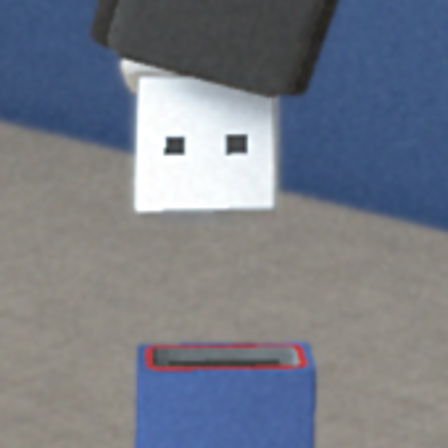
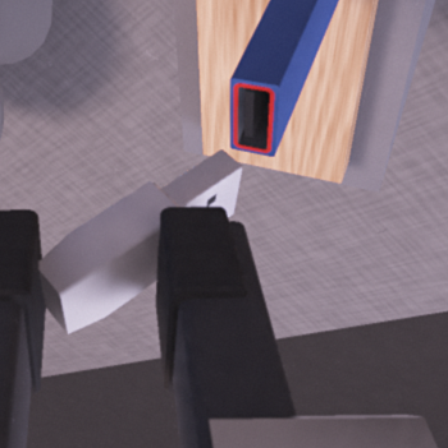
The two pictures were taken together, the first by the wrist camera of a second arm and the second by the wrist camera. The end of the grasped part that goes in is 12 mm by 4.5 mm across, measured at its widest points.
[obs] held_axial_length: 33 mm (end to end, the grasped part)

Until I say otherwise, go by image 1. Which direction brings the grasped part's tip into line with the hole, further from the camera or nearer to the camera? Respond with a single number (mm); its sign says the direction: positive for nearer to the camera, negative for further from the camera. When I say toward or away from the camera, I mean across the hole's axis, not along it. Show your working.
Image 1: tip at [207, 217], hole at [225, 356]
Image 2: tip at [228, 181], hole at [253, 119]
Let g be the gap along the axis, d the offset away from image 1's camera, and s the offset to the right in image 1
s ≈ -1.8 mm
In image 1 it looks 11.5 mm out along the axis: 0.95 g + 0.32 d = 11.5
In image 2 it looks 0.5 mm across the axis (right is positive): -0.98 d - 0.22 s = 0.5
Solving: g = 12.1 mm, d = -0.1 mm
Answer: -0.1
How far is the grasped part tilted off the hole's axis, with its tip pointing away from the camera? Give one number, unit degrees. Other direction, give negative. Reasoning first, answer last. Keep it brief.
If it were straight, the grasped part would be seen about 75° from end-on
It's seen about 104° from end-on
Its rear end leans 104 - 75 = 29° further from the camera, so its tip points nearer to the camera
Answer: -29
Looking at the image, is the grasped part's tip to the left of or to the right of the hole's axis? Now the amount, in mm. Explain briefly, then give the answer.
Tip at [207, 217], hole at [225, 356]
Gap along the axis ≈ 12.2 mm
Pushed straight in, it lands at [204, 357]
Its miss has a component of 20.9 px to the left
Scale that way ≈ 11.61 px/mm
Offset = 20.9 / 11.61 = 1.8 mm
Answer: 1.8 mm left
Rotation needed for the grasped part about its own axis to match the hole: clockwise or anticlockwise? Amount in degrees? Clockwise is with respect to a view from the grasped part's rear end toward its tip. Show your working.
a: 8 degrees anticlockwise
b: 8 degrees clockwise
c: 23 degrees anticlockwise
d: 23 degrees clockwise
Across its tip, its midline runs from [137, 218] to [276, 215]
Matched to the hole, that would run from [137, 216] to [276, 218]
So it's rolled about 8° clockwise
Answer: a
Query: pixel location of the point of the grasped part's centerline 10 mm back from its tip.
[208, 103]
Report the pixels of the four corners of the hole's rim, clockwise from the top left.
[152, 348], [294, 346], [300, 365], [153, 367]
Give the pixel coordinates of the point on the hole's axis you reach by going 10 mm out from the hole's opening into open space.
[227, 242]
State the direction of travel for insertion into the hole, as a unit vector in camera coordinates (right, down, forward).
[-0.02, 1.00, 0.03]
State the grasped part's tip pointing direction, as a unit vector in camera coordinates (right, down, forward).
[0.01, 0.89, -0.45]
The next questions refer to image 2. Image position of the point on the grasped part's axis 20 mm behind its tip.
[123, 252]
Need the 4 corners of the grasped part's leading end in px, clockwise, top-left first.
[222, 147], [243, 166], [234, 214], [214, 196]
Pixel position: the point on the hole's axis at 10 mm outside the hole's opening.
[233, 163]
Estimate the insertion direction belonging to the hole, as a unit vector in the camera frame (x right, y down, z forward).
[0.42, -0.75, 0.51]
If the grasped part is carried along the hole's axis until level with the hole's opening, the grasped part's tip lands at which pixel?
[252, 127]
